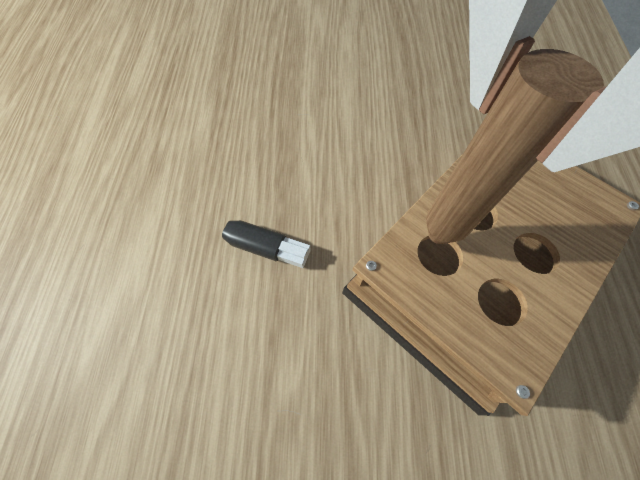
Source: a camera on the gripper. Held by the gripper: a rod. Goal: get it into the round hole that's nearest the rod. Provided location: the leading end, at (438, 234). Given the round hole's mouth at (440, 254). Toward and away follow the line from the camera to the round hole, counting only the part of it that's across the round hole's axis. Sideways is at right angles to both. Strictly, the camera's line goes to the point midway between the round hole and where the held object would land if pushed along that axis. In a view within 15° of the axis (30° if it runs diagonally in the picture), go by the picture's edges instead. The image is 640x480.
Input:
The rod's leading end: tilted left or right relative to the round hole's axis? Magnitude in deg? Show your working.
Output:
Leading end at (438, 234)
50 mm back along its center line: (501, 151)
If it were straight, that would be at (503, 152)
The difference has a component of 2.2 px left
At about 3.72 px/mm, that's 2.2 / 3.72 = 0.6 mm
Its rear end leans asin(0.6 / 50) = 1° that way, so its leading end points right
Answer: Right, 1 degree
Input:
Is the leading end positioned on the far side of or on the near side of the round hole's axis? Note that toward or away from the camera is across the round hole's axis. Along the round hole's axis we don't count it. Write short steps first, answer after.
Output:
Leading end at (438, 234), round hole at (440, 254)
Gap along the axis ≈ 8.7 mm
Pushed straight in, it lands at (431, 243)
Its miss has a component of 3.7 px to the far side
Scale that way ≈ 1.93 px/mm
Offset = 3.7 / 1.93 = 1.9 mm
Answer: Far side
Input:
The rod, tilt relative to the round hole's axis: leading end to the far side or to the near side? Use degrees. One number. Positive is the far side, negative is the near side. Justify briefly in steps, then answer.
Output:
If it were straight, the rod would be seen about 35° from end-on
It's seen about 35° from end-on
Its rear end leans 35 - 35 = 0°
Answer: 0
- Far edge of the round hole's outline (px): (452, 239)
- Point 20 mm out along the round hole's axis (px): (459, 233)
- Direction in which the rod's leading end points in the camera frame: [-0.01, 0.44, 0.90]
